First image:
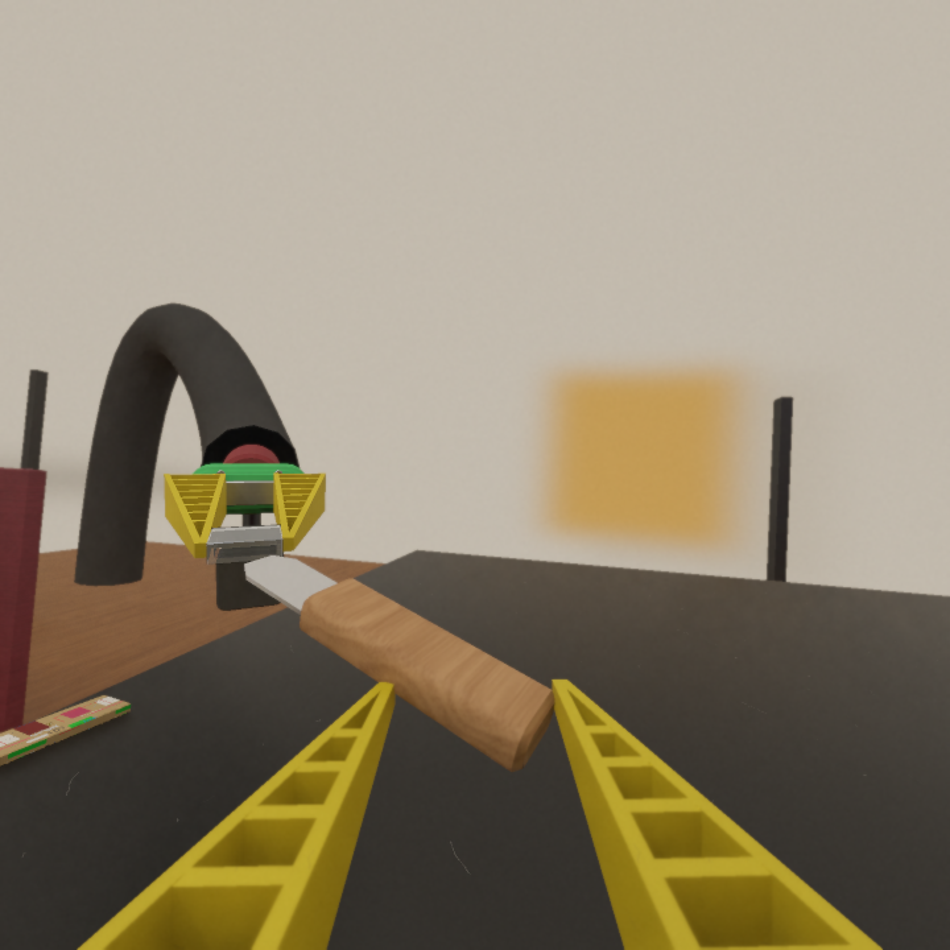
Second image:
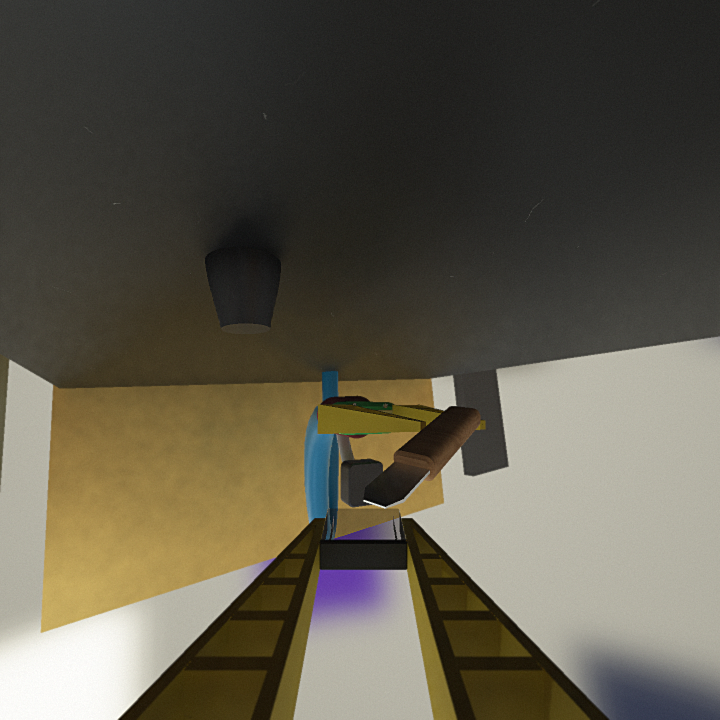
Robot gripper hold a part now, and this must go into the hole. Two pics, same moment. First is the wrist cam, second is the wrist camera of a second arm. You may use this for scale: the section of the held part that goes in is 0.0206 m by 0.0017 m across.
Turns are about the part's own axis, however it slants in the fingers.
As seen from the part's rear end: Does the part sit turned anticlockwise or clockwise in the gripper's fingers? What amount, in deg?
clockwise, 23°
